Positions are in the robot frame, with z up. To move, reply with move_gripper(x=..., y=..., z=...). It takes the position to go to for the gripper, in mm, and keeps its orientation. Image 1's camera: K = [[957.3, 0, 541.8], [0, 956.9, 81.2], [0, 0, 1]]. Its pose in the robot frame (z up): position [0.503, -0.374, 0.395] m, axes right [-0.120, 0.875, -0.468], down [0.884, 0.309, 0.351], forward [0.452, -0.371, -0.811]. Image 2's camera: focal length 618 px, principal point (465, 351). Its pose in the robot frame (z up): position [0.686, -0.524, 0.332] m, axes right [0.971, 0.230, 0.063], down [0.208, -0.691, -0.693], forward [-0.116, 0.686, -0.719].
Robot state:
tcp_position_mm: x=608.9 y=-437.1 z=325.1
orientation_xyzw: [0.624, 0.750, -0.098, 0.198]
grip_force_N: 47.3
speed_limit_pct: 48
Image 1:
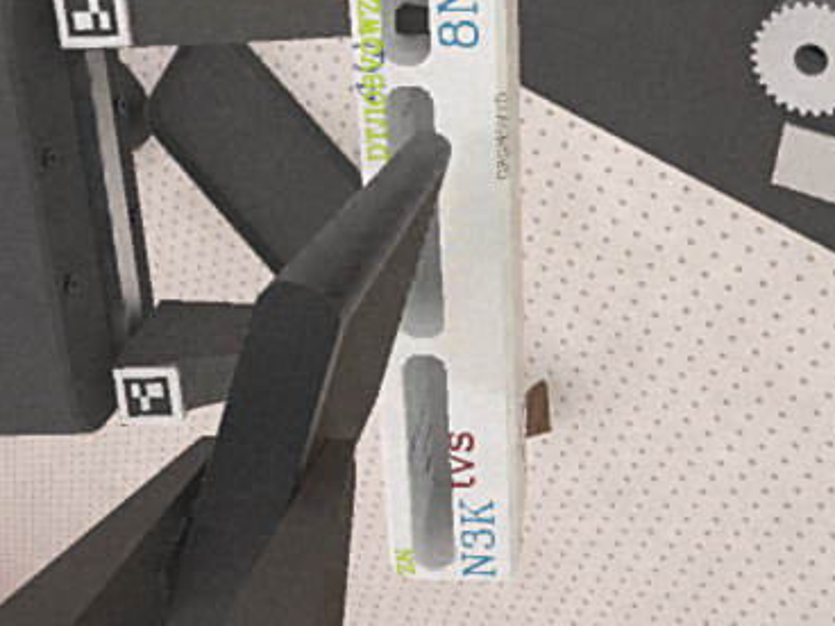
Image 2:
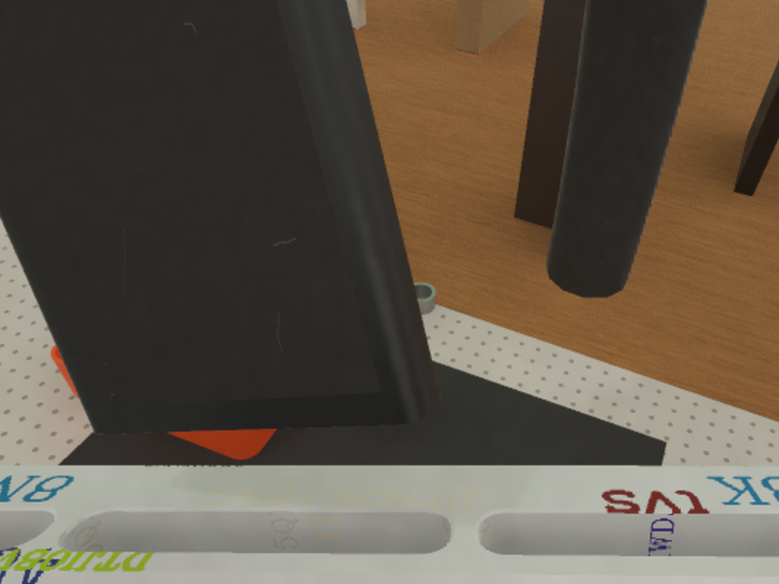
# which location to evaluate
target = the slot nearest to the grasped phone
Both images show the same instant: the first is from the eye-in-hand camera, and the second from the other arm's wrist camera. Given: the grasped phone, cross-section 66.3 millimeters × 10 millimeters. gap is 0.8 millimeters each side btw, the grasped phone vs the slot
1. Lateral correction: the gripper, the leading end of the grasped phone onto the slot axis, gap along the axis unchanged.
move_gripper(x=606.2, y=-436.7, z=324.4)

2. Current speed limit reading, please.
48%
